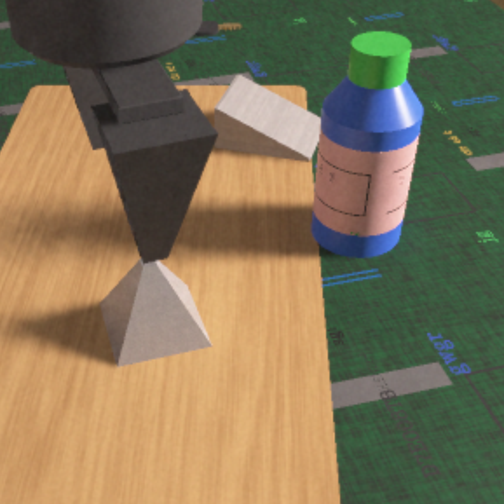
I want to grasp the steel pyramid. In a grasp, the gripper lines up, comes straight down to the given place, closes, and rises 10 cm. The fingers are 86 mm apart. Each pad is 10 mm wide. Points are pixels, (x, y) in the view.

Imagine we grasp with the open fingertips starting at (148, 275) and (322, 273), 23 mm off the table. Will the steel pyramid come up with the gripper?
No.
